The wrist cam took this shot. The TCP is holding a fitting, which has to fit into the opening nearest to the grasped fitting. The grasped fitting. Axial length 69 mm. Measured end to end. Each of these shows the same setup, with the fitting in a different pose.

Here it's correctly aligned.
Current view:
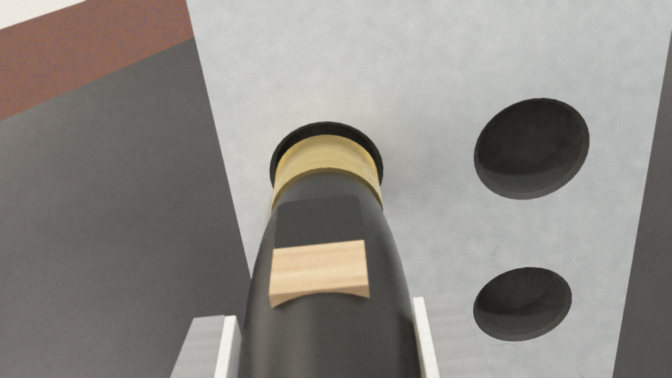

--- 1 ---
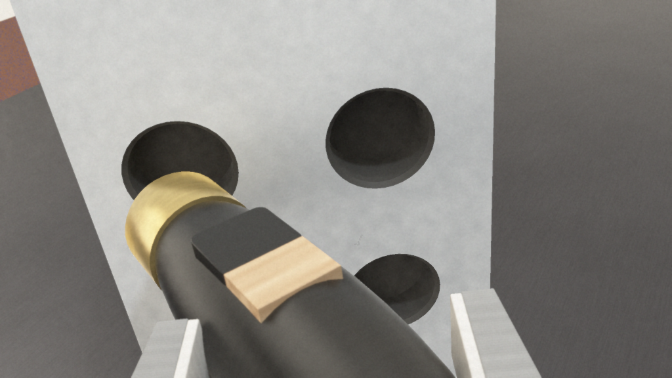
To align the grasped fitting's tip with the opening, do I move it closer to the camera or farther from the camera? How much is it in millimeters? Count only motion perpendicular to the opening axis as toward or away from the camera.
4.3 mm closer
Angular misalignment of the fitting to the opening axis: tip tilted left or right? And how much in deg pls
25° left

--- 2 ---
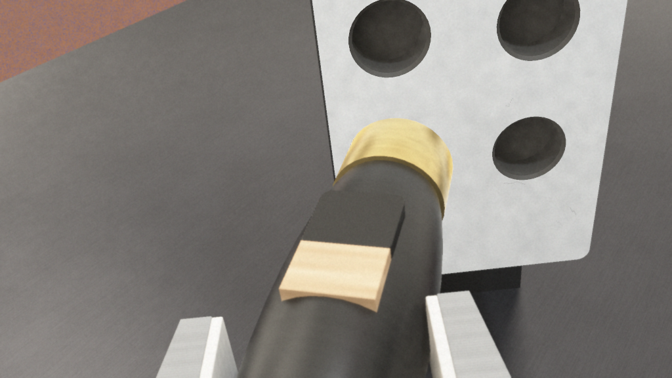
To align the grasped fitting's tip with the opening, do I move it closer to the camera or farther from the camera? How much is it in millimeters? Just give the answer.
1.5 mm farther
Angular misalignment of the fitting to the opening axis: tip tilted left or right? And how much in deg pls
17° right

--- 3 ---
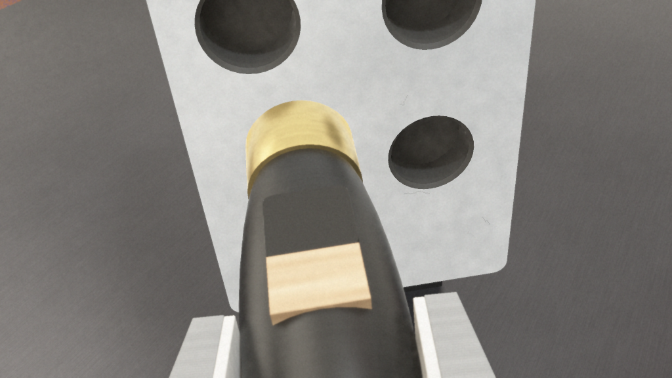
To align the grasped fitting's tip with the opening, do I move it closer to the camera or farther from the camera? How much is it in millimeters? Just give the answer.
10.5 mm closer

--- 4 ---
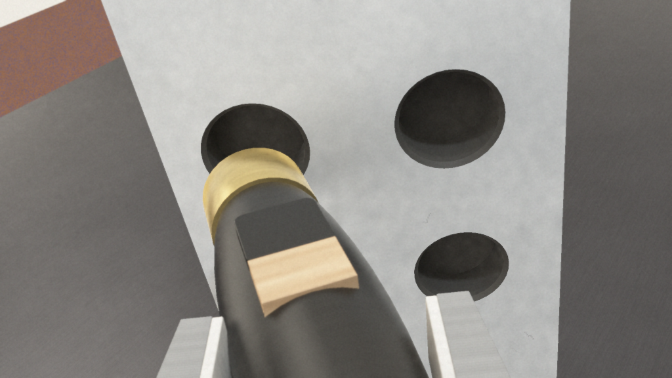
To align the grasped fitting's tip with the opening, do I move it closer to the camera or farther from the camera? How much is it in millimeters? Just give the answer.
1.9 mm closer
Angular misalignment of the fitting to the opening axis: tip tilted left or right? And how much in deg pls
15° left

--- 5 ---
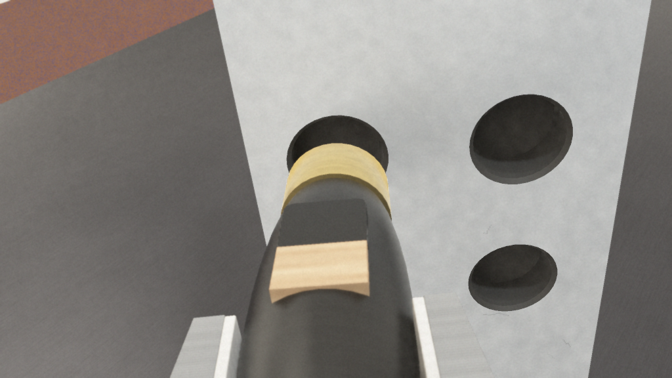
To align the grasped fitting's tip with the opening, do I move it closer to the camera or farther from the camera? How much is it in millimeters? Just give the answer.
3.6 mm farther
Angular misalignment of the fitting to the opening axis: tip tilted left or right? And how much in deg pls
3° right

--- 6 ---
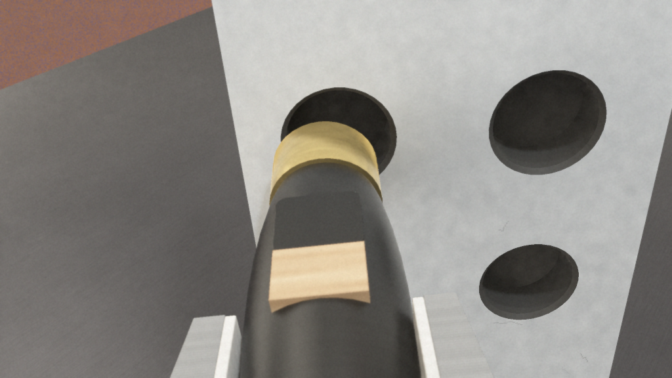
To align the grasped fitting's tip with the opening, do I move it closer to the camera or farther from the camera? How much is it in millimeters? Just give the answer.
3.2 mm closer
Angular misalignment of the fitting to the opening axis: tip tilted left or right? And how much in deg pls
0°

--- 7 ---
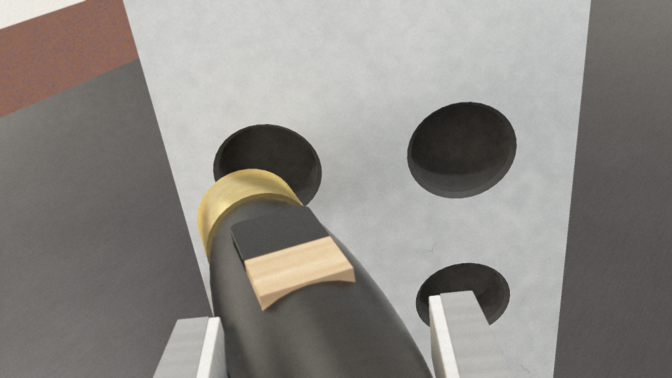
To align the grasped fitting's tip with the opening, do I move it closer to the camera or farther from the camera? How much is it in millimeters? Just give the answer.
3.7 mm closer
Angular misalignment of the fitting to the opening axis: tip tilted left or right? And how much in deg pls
16° left
